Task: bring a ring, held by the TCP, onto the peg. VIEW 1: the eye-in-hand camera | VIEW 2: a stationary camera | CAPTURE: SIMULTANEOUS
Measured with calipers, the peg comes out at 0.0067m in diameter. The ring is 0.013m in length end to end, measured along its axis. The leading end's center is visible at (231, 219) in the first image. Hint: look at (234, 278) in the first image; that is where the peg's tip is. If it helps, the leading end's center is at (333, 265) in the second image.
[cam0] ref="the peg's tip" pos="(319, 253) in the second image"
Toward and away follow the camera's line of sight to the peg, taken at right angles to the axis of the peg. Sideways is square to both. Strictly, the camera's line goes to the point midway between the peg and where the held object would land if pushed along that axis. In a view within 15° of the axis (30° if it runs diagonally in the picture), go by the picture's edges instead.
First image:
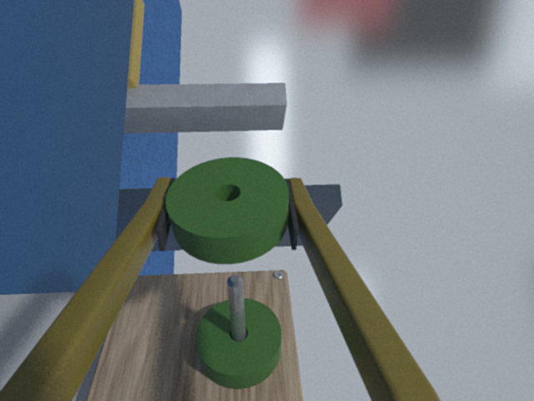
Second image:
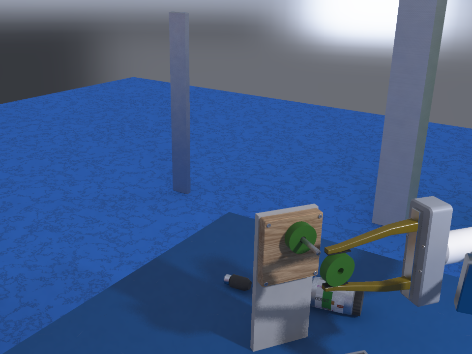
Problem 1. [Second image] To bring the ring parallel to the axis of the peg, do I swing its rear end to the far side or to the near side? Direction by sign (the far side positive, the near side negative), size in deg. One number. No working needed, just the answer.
-4.0
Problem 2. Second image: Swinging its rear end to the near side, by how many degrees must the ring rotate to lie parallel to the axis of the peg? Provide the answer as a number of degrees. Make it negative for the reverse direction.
4.0
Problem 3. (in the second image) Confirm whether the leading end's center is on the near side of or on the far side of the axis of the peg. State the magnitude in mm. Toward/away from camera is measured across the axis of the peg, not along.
0 mm
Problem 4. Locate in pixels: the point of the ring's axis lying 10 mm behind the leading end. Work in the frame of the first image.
(228, 199)
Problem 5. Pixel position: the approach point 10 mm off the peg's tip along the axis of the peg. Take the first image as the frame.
(233, 261)
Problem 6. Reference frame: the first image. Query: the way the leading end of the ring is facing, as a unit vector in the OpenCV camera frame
[0.03, 0.74, 0.67]
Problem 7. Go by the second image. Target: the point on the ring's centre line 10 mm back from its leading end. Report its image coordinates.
(339, 270)
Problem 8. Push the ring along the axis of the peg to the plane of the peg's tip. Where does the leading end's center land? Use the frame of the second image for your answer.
(319, 253)
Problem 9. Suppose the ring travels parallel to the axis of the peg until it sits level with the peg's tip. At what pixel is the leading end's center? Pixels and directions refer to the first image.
(235, 279)
